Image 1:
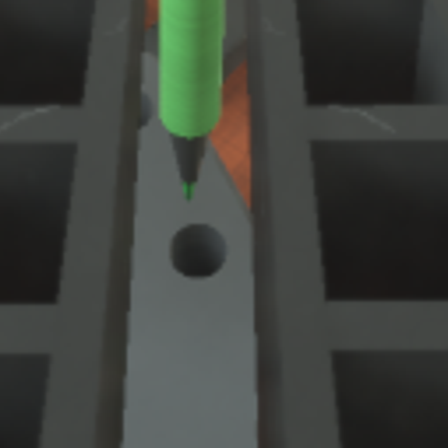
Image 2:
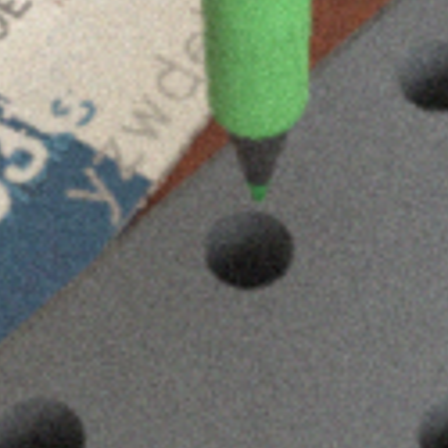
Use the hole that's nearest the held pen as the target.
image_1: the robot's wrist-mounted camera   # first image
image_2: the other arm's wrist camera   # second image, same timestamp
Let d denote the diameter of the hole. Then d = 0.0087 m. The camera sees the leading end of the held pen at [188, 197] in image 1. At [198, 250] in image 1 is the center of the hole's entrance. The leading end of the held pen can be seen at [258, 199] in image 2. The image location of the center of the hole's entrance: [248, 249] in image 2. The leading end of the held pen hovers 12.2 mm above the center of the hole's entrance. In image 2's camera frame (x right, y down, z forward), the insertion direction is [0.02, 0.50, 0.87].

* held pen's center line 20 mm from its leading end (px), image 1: [190, 99]
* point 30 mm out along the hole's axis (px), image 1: [200, 108]
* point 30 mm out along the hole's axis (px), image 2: [246, 80]
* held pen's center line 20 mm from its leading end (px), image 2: [256, 78]
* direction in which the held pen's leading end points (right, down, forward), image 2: [0.03, 0.50, 0.87]
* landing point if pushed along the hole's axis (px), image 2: [258, 261]
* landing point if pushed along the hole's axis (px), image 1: [187, 253]
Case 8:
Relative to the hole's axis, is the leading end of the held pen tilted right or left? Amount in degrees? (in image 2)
0°
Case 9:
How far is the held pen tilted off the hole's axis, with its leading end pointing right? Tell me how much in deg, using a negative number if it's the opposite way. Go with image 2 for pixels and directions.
0
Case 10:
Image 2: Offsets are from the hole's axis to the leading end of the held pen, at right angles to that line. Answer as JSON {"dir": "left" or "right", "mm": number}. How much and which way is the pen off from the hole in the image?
{"dir": "right", "mm": 1}
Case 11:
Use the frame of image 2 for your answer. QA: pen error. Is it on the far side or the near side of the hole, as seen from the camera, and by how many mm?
Near side, 1 mm
